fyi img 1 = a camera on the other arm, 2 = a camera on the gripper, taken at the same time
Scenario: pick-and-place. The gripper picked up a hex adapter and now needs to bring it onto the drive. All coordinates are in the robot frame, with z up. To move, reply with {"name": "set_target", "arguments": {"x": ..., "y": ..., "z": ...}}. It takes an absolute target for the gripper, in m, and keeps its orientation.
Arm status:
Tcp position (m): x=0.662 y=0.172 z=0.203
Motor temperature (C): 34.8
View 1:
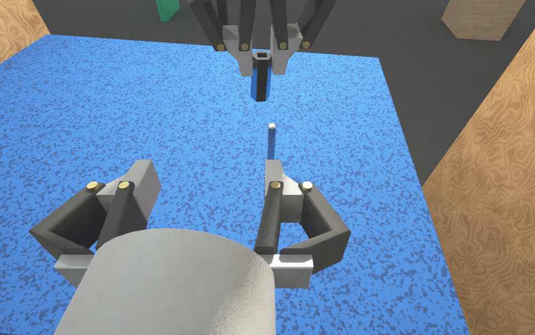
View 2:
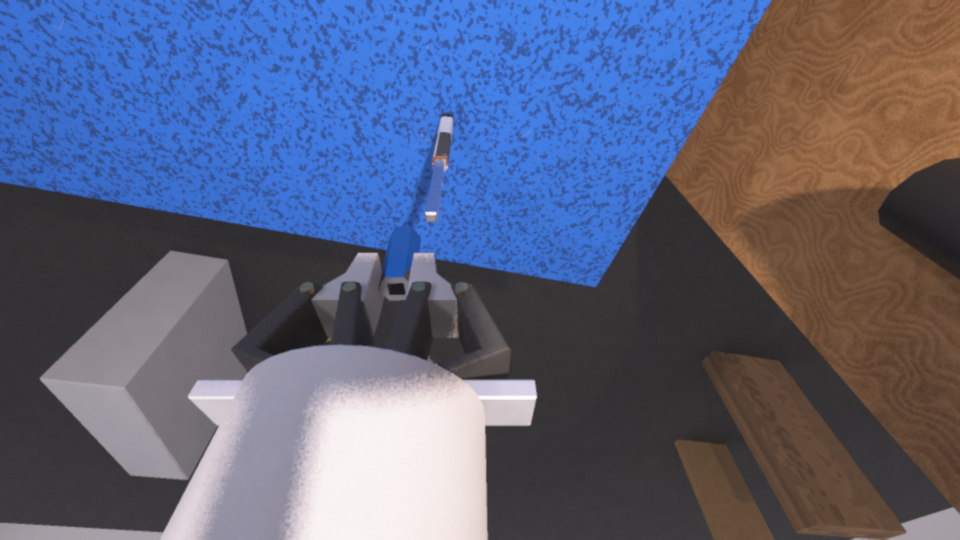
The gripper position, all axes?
x=0.662 y=0.172 z=0.203
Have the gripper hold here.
{"name": "set_target", "arguments": {"x": 0.662, "y": 0.172, "z": 0.203}}
